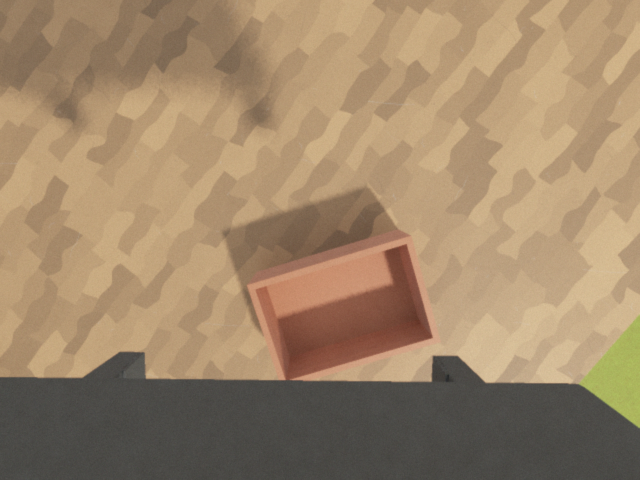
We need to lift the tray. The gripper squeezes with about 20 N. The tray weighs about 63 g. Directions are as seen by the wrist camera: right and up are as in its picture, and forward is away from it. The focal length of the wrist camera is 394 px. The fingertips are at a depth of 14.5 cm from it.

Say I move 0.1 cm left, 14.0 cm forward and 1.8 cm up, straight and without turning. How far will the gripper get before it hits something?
About 12.3 cm

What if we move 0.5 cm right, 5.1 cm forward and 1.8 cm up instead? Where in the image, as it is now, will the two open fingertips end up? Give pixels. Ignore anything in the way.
[201, 299] and [412, 302]

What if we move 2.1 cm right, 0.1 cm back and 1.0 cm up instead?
[201, 341] and [489, 344]

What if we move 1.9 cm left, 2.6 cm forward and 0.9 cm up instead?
[128, 329] and [370, 331]

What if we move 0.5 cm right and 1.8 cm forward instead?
[177, 354] and [431, 357]

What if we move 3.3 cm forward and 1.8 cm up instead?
[178, 304] and [410, 307]

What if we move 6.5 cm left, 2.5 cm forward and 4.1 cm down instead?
[20, 445] and [265, 448]

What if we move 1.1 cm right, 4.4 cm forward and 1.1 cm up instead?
[208, 315] and [428, 318]

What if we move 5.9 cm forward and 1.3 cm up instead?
[196, 306] and [399, 309]
